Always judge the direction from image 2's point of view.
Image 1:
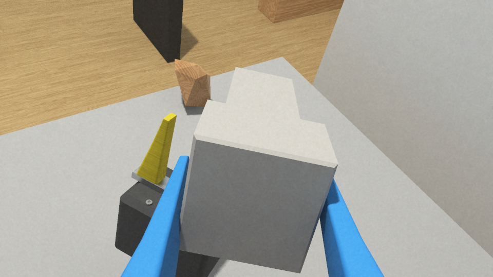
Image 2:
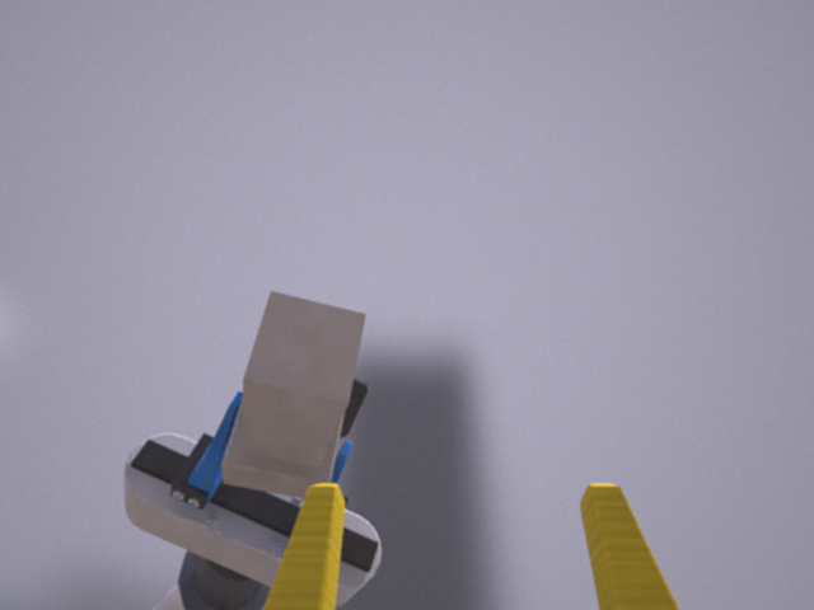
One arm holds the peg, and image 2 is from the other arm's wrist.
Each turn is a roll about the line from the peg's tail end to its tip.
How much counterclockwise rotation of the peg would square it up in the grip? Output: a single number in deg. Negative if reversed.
-12
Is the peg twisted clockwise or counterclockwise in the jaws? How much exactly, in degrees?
Counterclockwise, 12 degrees
